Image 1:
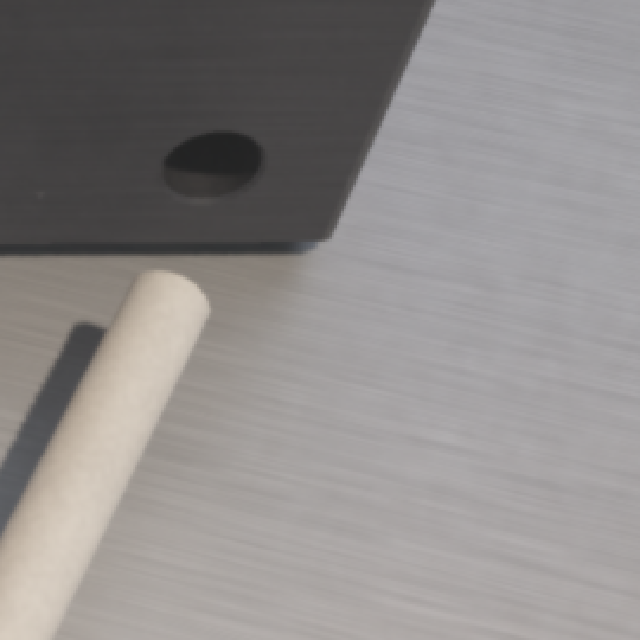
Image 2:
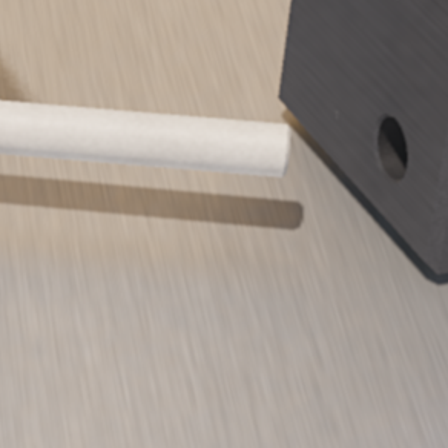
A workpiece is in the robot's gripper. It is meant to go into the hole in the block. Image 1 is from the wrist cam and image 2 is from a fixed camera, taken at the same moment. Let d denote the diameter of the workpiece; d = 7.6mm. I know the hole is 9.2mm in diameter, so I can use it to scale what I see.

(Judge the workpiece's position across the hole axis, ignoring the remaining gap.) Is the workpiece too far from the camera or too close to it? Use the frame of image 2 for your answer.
Too far from the camera, by 4 mm.
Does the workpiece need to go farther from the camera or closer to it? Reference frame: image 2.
Closer to the camera, by 4 mm.
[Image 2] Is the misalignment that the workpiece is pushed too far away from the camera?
Yes
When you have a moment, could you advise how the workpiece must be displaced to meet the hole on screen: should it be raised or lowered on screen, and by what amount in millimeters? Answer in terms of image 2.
Lowered, 2 mm
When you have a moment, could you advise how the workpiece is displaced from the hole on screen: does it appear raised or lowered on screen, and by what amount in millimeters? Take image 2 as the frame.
Raised, 2 mm
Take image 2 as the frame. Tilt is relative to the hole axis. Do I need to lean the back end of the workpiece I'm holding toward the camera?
Yes.
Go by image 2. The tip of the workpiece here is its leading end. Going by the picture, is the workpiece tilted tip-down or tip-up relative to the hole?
tip-down
